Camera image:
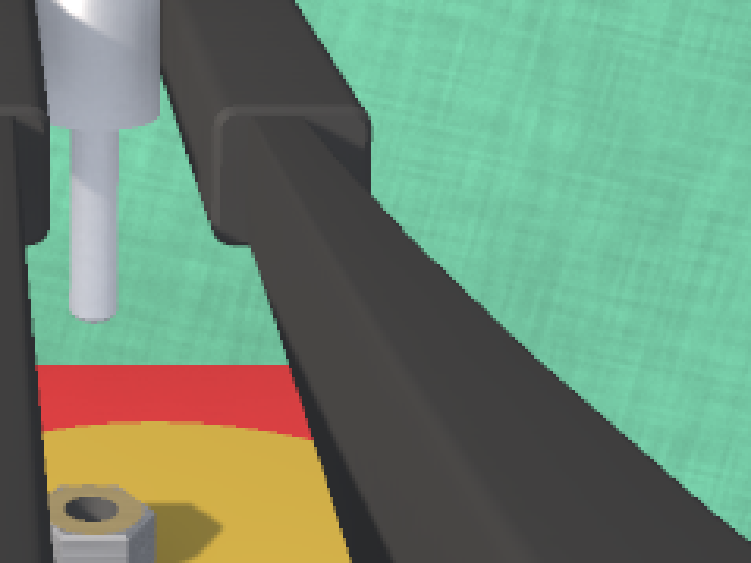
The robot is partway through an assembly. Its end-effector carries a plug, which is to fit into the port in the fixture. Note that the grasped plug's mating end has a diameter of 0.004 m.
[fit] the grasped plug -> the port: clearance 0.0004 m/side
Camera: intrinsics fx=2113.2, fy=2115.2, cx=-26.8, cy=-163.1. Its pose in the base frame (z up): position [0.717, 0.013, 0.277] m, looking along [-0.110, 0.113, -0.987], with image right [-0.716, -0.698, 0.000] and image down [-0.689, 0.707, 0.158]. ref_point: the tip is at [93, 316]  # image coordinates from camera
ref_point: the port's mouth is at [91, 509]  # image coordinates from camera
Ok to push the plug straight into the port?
Yes. It's lined up and straight, so guide it straight in.

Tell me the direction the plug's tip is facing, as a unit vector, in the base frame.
[-0.70, 0.72, -0.01]

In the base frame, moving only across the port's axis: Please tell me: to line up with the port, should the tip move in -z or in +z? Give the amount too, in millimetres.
+z, 0.3 mm

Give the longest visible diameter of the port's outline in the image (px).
55 px

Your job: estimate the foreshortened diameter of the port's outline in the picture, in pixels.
26 px

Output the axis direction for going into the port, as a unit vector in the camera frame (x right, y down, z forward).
[0.00, 0.99, 0.16]

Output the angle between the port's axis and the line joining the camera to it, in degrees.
63°

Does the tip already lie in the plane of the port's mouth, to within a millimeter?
no

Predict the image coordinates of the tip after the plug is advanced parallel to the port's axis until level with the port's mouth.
[91, 507]
